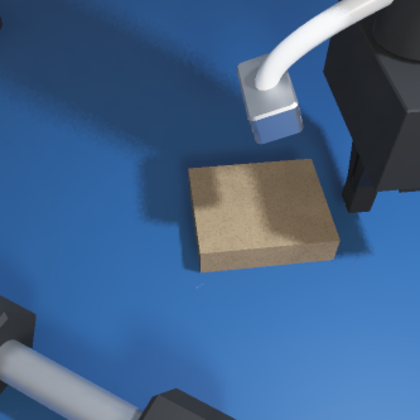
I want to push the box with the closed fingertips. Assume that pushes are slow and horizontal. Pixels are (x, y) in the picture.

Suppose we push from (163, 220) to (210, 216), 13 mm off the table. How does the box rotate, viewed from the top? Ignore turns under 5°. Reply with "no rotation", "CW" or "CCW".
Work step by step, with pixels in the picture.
In the picture, it goes mostly right.
The center of mass is at (258, 212).
The push's line passes through the center of mass.
Pushing right, through the center of mass, slides it with almost no turn.
Answer: no rotation
